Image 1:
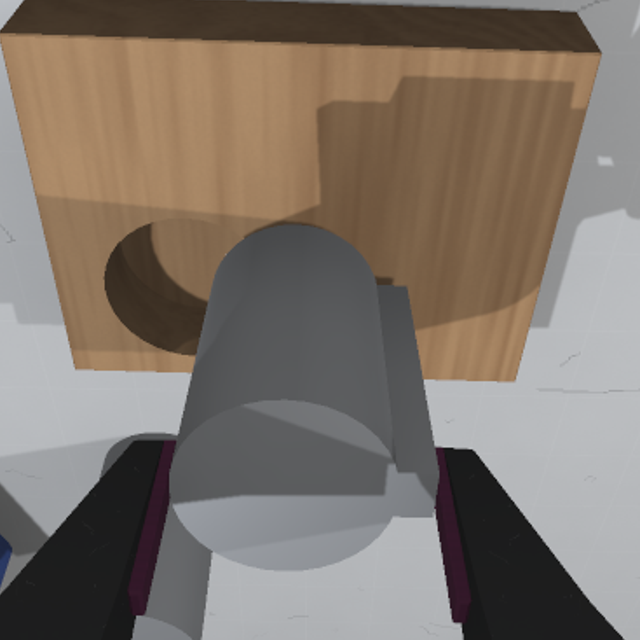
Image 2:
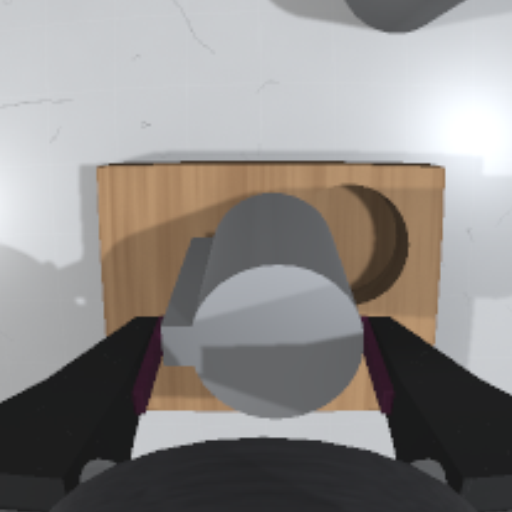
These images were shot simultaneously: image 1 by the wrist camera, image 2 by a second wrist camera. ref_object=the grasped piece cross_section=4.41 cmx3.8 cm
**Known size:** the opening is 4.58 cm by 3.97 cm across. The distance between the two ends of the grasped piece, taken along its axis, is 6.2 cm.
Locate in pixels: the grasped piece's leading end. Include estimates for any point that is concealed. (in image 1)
(294, 301)
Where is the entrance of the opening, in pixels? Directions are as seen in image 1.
(190, 292)
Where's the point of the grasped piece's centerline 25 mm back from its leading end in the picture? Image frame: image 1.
(291, 363)
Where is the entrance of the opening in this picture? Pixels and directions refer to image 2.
(348, 246)
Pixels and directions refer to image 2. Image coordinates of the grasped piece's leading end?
(273, 252)
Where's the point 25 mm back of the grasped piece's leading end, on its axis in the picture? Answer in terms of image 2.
(274, 282)
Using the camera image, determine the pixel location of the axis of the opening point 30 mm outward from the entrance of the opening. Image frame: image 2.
(363, 266)
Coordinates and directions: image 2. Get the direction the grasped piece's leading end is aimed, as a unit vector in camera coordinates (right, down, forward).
[0.00, -0.36, 0.93]
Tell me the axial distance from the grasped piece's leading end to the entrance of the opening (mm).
4.0
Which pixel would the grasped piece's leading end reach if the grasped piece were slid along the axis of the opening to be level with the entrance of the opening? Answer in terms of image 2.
(272, 249)
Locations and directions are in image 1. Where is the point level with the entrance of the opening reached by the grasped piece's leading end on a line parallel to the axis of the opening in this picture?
(295, 291)
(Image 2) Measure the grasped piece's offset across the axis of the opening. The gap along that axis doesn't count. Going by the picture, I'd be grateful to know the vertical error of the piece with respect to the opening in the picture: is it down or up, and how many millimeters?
Down, 1.2 mm
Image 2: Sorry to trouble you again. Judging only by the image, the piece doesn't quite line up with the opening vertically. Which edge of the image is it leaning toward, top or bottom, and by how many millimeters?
Bottom, 1.2 mm
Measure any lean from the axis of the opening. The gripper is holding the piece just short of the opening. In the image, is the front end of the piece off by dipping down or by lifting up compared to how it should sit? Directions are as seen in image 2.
up
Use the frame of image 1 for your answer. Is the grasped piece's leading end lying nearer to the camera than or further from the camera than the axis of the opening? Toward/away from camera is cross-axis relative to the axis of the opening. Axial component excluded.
Nearer
